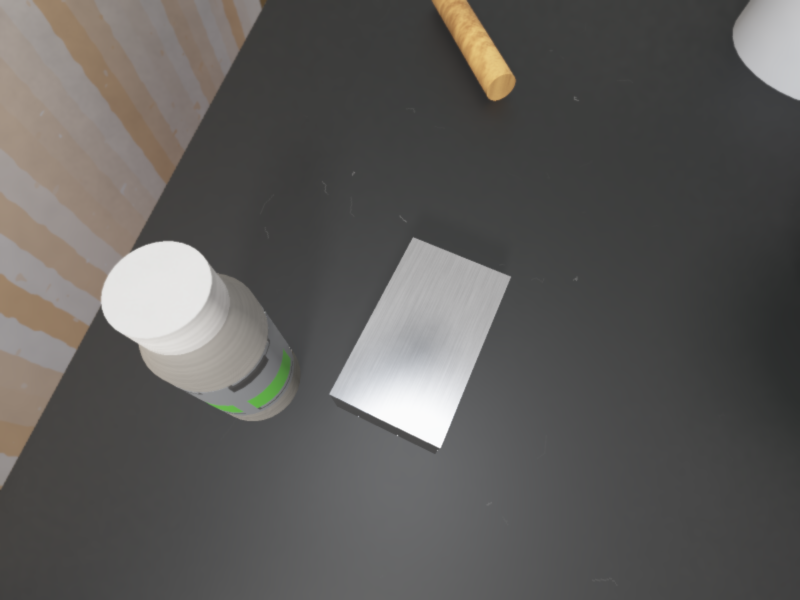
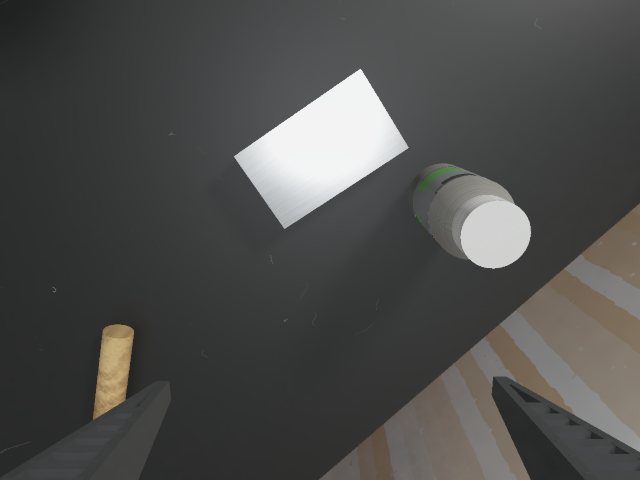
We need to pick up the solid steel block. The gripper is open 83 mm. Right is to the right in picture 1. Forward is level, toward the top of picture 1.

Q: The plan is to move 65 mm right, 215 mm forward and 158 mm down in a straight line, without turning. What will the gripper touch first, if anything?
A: Nothing
